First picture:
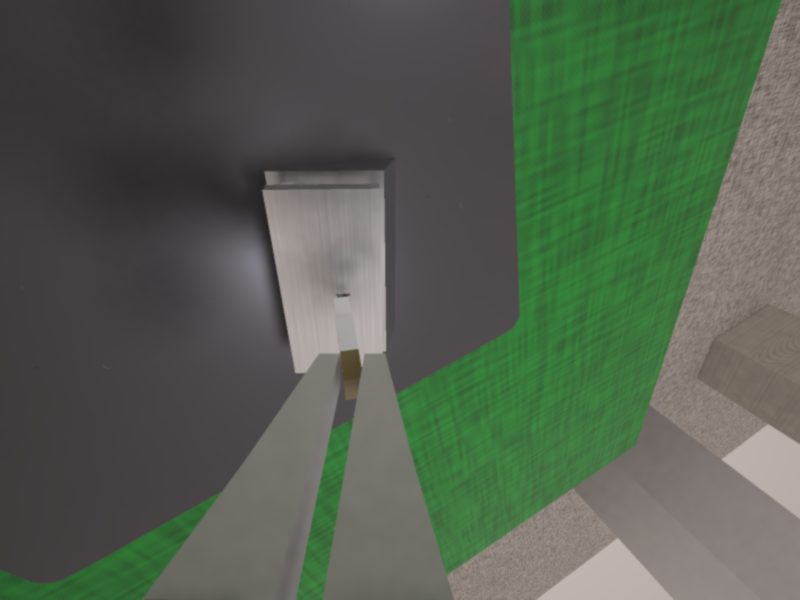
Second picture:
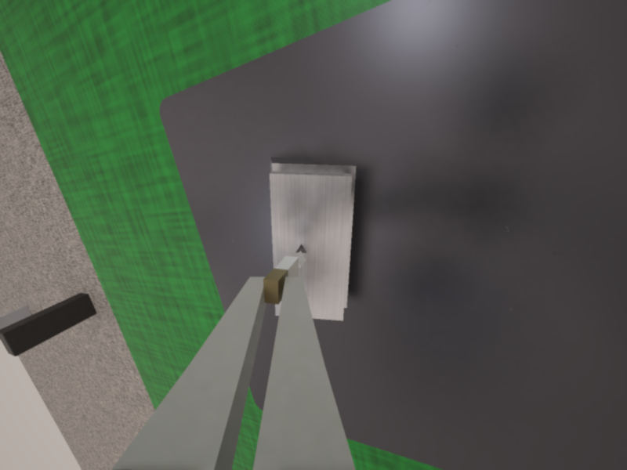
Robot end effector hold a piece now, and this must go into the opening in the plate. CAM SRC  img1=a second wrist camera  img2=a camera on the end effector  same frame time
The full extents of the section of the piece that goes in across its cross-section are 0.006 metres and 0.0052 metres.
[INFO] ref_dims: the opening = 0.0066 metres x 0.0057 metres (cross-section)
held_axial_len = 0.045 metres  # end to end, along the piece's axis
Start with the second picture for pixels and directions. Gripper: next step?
Tilt the piece's rear end 10° right and 5° to the far side, pivoting on its tip. Move the piece 1 mm left and 2 mm to the near side. Then slide it straight in.
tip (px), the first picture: (341, 300)
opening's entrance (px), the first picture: (343, 297)
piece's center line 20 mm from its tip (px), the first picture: (346, 335)
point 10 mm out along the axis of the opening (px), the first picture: (341, 311)
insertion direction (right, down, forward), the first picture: [-0.07, -0.54, 0.84]
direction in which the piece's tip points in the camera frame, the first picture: [-0.20, -0.64, 0.74]
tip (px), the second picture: (300, 256)
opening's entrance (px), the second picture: (301, 249)
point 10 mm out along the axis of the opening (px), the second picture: (298, 258)
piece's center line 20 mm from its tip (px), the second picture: (289, 270)
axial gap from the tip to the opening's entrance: 5 mm
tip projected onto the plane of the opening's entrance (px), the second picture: (301, 252)
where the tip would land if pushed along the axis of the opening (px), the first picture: (342, 294)
